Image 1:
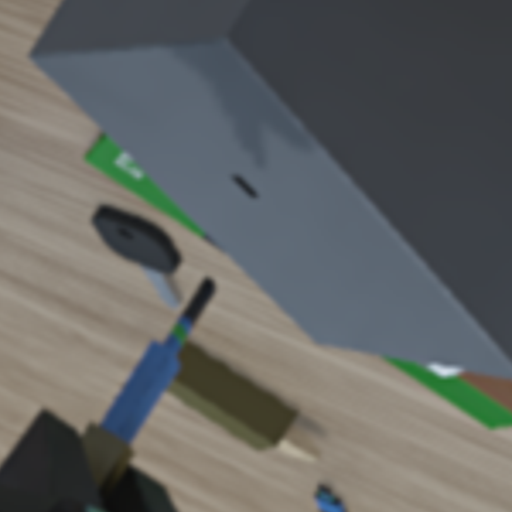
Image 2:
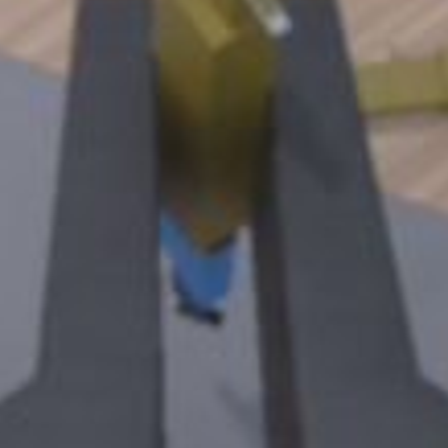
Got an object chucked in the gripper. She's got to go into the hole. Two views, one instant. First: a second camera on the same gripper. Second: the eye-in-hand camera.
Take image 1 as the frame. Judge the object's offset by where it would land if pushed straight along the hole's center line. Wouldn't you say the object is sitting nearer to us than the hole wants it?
Yes

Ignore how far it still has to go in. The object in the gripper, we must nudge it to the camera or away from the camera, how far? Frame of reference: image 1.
Away from the camera, 1.9 mm.

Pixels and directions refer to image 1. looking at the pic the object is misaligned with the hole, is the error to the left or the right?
to the right

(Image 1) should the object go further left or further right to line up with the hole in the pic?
further left

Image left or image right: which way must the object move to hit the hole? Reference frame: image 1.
Image left

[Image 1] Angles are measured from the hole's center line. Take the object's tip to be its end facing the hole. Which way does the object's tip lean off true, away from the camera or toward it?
Toward

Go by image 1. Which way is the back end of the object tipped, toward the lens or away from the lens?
Away from the lens
